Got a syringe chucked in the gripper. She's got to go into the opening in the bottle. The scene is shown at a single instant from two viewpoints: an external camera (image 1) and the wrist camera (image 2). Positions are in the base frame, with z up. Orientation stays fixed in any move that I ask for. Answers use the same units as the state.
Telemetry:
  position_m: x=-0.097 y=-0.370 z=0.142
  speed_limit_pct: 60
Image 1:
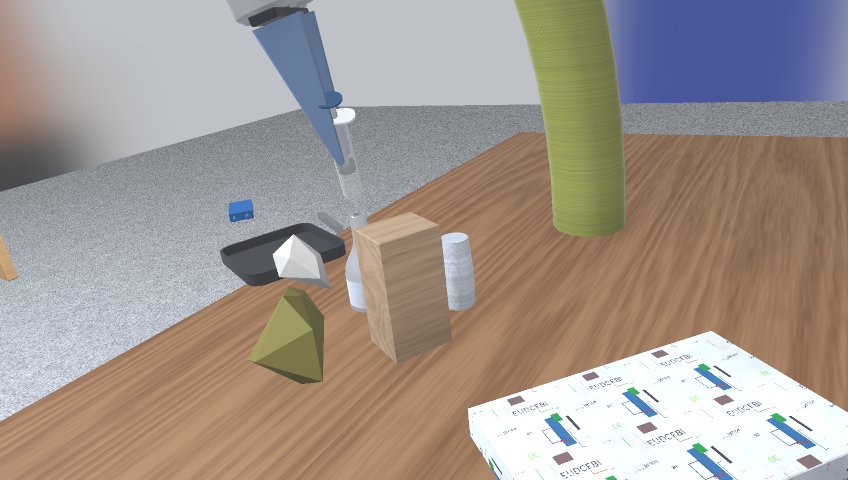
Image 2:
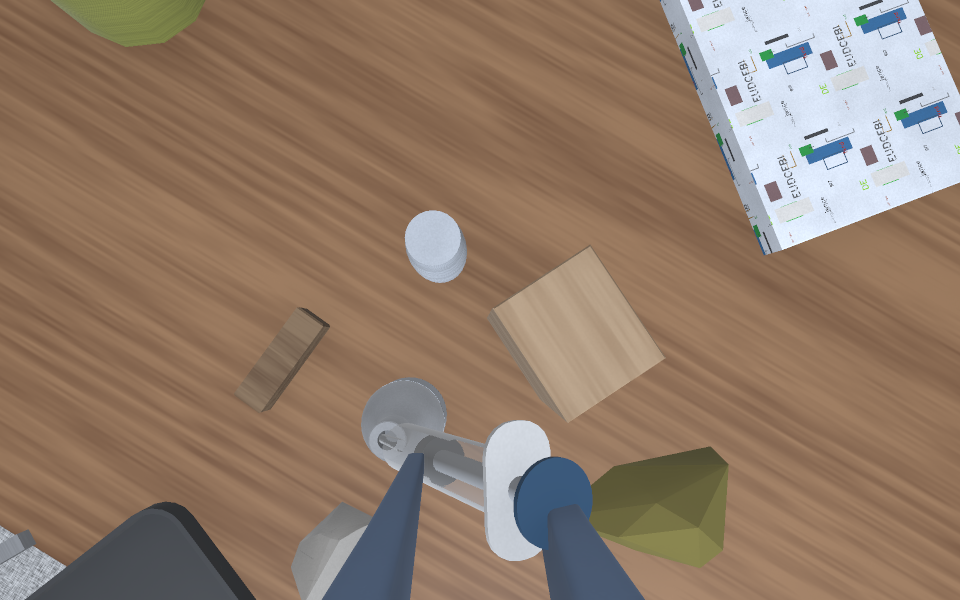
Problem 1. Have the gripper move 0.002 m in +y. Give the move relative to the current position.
x=0.000 y=0.002 z=0.000
